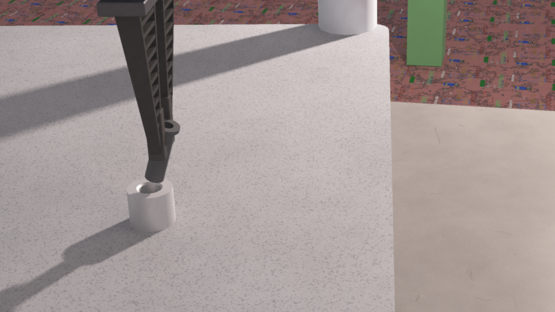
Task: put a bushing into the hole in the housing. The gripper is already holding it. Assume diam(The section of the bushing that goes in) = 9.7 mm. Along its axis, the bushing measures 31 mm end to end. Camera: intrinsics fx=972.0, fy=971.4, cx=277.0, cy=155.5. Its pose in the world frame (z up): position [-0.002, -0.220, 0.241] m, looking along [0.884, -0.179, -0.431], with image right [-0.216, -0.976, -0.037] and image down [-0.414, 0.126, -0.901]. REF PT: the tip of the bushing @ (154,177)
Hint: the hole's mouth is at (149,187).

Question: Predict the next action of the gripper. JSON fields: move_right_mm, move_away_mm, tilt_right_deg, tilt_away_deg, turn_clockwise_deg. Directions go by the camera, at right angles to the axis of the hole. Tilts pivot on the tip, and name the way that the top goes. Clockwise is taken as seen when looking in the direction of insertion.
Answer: {"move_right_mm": -2.8, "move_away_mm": 0.9, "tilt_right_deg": -16, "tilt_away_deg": 7, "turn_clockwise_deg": 0}
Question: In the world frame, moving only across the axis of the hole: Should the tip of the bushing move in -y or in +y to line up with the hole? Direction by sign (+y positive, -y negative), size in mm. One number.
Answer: 3
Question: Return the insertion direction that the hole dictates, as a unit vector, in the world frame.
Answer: [0.00, 0.00, -1.00]
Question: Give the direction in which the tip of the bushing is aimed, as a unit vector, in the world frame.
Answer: [0.13, 0.27, -0.95]
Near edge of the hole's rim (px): (150,192)
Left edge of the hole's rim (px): (138,188)
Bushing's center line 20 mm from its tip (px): (162,143)
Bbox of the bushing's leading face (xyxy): [144, 172, 163, 183]
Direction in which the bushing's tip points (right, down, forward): [-0.26, 0.84, 0.48]
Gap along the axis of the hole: 6 mm
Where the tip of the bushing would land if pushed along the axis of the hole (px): (155,187)
